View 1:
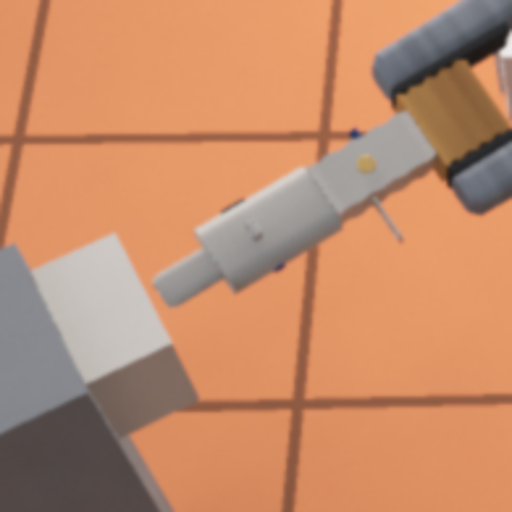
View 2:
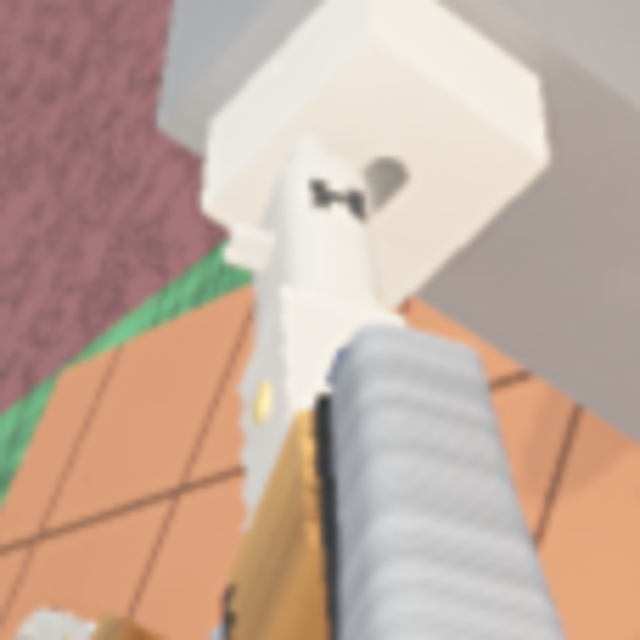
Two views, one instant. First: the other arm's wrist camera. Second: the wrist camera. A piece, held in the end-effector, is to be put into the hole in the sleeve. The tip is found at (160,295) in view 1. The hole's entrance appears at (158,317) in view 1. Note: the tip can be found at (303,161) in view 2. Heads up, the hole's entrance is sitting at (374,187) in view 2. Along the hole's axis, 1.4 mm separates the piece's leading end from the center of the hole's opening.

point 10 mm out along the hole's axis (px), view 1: (230,283)
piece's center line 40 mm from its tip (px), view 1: (425,137)
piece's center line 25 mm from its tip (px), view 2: (321,363)
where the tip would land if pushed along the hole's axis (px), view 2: (304,149)
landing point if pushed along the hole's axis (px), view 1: (149,300)
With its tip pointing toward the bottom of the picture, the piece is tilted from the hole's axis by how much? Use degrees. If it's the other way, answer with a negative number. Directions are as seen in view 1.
6
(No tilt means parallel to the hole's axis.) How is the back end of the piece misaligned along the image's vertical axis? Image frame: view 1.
Tilted up
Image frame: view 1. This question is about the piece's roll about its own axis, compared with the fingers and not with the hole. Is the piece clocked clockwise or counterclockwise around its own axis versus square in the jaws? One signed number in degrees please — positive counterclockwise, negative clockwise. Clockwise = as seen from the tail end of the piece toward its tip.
2
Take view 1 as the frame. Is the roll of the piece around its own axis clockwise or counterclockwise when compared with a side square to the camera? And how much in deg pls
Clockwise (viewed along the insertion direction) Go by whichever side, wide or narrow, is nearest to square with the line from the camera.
Hard to tell from this view: somewhere between 33° clockwise and 1° clockwise. A closer look or another angle would help.
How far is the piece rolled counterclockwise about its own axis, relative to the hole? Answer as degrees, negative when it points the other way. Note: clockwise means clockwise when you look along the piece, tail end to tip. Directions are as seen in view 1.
20
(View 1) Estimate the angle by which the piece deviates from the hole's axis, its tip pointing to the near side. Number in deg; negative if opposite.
3
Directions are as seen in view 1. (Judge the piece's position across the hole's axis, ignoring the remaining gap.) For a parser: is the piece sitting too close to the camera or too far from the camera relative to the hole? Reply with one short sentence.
It is too close to the camera.
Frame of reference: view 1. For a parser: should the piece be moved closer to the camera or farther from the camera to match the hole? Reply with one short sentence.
It should be moved farther from the camera.
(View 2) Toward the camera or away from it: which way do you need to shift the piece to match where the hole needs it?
Away
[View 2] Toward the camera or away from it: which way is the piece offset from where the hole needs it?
Toward
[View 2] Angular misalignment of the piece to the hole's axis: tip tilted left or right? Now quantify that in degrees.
left, 4°
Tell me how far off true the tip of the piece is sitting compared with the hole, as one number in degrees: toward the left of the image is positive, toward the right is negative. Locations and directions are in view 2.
4°
